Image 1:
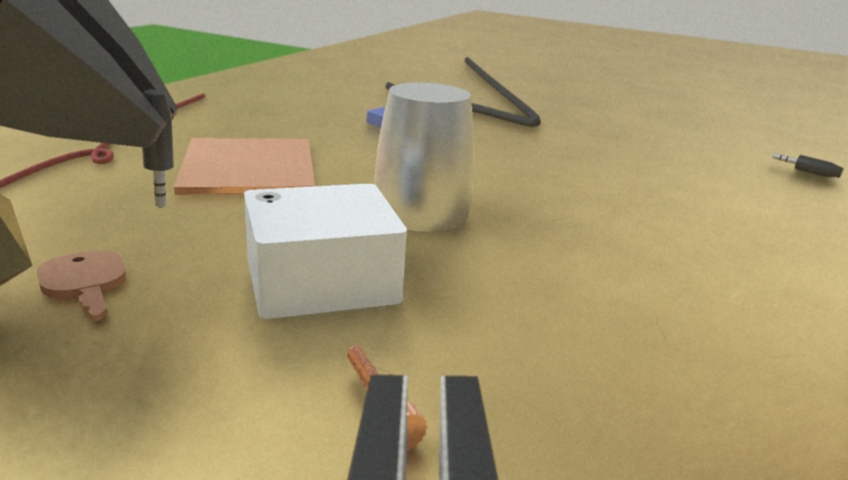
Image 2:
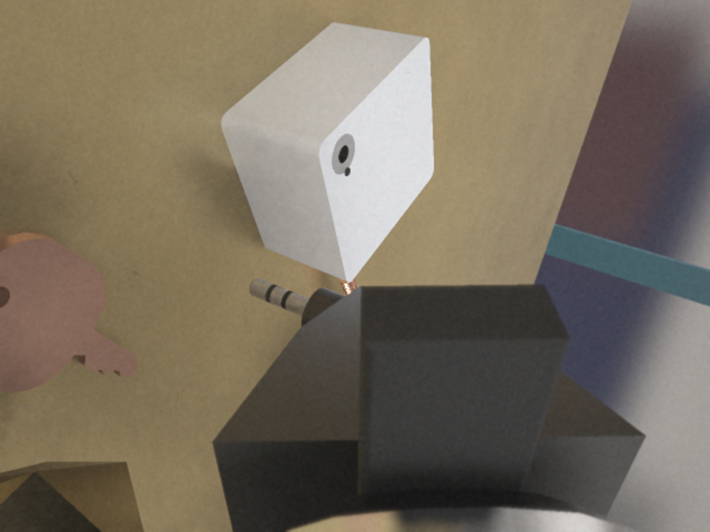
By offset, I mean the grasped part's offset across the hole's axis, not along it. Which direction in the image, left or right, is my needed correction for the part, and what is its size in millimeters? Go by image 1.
Right, 34.7 mm
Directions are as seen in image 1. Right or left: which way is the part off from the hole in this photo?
It's off to the left.
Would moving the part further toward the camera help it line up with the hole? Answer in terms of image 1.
No
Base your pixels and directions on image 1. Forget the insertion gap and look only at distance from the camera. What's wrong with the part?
Too close to the camera.
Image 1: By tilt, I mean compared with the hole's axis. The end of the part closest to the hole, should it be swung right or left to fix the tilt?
It should be swung right.
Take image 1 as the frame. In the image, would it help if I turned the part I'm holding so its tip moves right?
Yes
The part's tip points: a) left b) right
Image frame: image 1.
a
